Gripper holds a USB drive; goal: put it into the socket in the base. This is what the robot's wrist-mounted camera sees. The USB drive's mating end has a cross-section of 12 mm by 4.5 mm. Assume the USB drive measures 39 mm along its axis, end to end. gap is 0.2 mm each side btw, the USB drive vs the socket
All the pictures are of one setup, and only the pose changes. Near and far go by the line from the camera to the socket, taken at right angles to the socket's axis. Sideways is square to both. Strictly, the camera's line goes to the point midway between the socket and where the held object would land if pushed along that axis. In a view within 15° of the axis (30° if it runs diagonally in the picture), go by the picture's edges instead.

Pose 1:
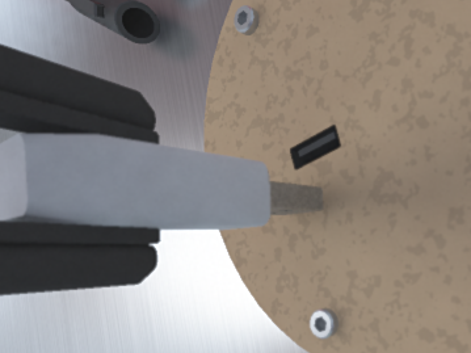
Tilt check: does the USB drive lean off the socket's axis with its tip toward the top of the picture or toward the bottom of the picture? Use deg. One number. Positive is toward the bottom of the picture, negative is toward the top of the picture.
-4
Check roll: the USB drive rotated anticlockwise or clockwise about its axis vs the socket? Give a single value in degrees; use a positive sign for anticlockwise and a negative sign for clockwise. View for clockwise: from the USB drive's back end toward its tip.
-16
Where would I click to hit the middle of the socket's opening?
(314, 147)
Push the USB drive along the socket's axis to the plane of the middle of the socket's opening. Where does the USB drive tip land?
(310, 202)

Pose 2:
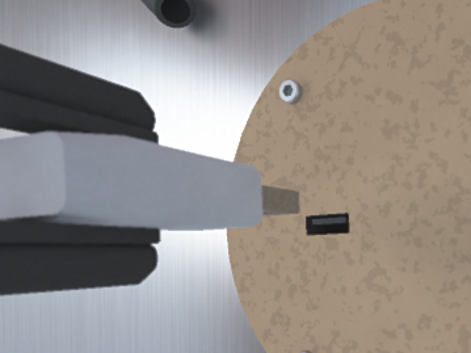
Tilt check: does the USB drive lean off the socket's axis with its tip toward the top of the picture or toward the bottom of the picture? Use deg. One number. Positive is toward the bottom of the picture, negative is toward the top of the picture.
0
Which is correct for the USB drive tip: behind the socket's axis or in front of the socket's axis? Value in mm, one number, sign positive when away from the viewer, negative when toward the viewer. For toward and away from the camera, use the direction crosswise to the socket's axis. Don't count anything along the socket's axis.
0.4
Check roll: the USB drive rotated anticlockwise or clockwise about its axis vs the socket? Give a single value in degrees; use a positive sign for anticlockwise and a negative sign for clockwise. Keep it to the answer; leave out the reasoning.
0
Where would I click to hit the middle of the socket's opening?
(327, 224)
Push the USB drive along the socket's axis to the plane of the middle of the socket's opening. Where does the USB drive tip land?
(326, 209)

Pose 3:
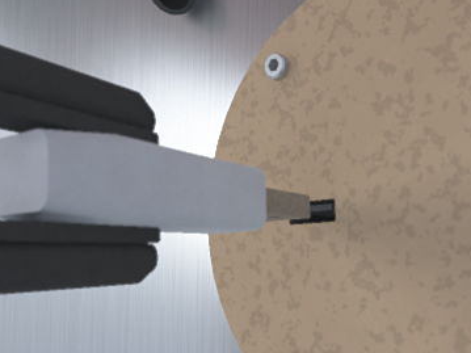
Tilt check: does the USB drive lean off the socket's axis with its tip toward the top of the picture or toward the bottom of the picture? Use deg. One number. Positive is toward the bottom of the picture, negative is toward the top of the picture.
0
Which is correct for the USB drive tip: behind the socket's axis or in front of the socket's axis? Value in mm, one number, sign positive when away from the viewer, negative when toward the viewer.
0.0
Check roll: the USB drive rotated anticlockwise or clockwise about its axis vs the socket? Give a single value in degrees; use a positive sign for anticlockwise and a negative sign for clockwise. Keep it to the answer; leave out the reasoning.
0
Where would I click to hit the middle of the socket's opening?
(311, 212)
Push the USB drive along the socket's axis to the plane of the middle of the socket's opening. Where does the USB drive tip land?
(311, 212)

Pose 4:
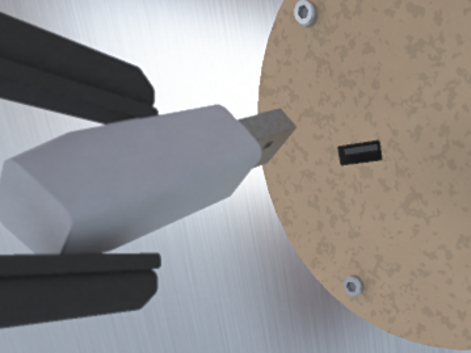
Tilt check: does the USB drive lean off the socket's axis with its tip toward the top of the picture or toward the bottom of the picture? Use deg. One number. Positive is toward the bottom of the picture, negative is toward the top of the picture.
-15
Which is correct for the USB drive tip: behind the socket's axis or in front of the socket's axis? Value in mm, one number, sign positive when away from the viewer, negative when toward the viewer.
3.9
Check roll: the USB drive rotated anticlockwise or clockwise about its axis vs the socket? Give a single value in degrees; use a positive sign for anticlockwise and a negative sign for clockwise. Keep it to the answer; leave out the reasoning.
29
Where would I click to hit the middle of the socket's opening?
(359, 153)
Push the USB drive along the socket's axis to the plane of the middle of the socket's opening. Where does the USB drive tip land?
(345, 139)

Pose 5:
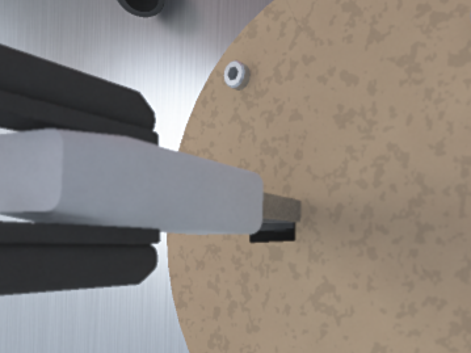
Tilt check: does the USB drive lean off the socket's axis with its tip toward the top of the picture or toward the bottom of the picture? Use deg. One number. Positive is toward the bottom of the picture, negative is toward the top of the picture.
2
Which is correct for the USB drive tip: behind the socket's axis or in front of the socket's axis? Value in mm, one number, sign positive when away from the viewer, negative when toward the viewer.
-1.5
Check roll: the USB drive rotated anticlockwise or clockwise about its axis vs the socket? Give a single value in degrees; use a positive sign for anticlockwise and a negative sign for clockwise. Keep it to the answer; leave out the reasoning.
-2
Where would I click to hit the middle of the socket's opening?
(271, 230)
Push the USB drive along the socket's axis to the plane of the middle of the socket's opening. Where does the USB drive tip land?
(278, 212)

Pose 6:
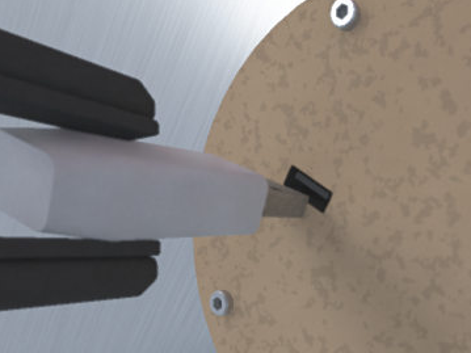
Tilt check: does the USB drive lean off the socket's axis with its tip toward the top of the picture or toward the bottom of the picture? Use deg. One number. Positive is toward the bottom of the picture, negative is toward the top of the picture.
-1
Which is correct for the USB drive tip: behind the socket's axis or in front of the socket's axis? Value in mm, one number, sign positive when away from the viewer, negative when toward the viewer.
3.0
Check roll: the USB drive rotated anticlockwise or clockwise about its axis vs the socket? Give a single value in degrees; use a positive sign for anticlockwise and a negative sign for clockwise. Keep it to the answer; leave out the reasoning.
10
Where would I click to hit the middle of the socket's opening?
(307, 188)
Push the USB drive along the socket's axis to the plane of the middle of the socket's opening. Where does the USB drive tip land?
(295, 198)

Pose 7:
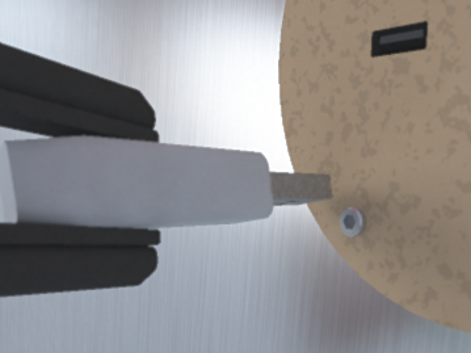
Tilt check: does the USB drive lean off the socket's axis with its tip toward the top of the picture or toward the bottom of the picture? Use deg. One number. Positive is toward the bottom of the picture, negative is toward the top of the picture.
-8
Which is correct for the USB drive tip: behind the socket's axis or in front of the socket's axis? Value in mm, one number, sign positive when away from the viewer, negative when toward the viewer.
3.7
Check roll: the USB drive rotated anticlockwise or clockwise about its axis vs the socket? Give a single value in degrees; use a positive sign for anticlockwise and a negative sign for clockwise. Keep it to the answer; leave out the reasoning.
8
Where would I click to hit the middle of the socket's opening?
(398, 39)
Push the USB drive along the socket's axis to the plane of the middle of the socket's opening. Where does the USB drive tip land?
(333, 193)
